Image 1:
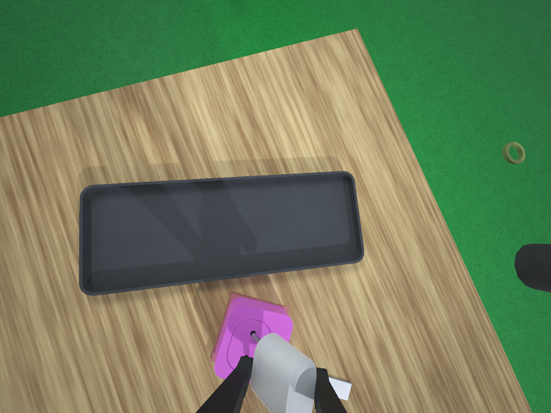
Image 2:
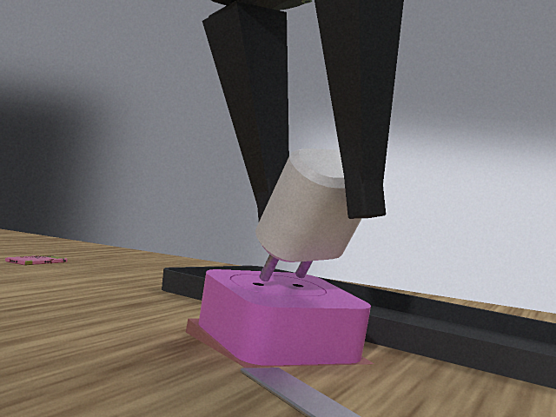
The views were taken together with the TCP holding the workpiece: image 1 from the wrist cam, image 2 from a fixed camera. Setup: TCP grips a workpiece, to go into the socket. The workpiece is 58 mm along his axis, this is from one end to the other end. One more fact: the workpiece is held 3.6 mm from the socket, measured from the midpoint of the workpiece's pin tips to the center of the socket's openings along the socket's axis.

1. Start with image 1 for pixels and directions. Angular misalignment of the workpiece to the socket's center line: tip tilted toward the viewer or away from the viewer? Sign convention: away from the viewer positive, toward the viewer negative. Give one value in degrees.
-13
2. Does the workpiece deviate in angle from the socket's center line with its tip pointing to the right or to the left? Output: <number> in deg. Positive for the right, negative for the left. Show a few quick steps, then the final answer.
Tip at (251, 347)
50 mm back along its center line: (295, 389)
If it were straight, that would be at (261, 392)
The difference has a component of 34.3 px to the right
At about 1.73 px/mm, that's 34.3 / 1.73 = 19.8 mm
Its rear end leans asin(19.8 / 50) = 23° that way, so its tip points to the left
Answer: -23
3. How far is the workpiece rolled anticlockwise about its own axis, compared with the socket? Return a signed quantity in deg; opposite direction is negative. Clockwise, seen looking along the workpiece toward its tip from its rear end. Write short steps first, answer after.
Across its tip, its midline runs from (249, 362) to (253, 332)
Matched to the socket, that would run from (246, 363) to (255, 332)
So it's rolled about 11° anticlockwise
Answer: 11
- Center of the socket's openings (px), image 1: (249, 345)
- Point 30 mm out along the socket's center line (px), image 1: (254, 368)
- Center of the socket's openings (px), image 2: (278, 284)
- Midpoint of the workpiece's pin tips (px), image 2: (282, 277)
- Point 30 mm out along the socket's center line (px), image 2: (290, 214)
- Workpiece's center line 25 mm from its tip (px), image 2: (305, 230)
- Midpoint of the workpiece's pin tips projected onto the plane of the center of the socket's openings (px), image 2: (280, 285)
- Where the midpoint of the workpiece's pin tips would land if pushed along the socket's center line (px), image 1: (250, 345)
